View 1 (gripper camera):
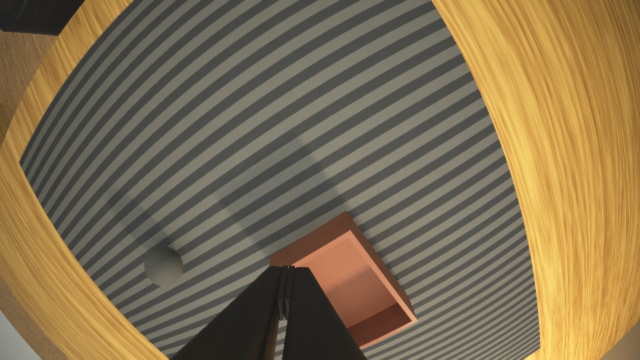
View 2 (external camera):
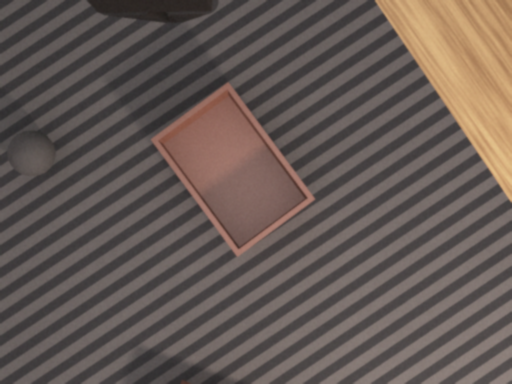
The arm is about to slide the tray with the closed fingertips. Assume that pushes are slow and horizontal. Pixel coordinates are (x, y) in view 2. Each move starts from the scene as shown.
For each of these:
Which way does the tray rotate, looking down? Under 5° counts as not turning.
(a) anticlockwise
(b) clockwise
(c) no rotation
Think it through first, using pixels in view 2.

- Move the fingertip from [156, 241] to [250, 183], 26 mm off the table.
Center of mass: [233, 170]
Looking along the push, its line passes 16 mm right of the center of mass.
Pushing on the right turns it counterclockwise.
Answer: a

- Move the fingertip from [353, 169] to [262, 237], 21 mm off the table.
Center of mass: [233, 170]
Looking along the push, its line passes 55 mm left of the center of mass.
Pushing on the left turns it clockwise.
Answer: b

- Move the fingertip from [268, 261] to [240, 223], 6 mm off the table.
Center of mass: [233, 170]
Looking along the push, its line passes 21 mm left of the center of mass.
Pushing on the left turns it clockwise.
Answer: b

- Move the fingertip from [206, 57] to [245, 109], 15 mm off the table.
Center of mass: [233, 170]
Looking along the push, its line passes 36 mm left of the center of mass.
Pushing on the left turns it clockwise.
Answer: b

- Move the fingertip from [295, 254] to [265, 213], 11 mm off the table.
Center of mass: [233, 170]
The line of the push goes through the center of mass.
That leaves almost no lever to turn it.
Answer: c
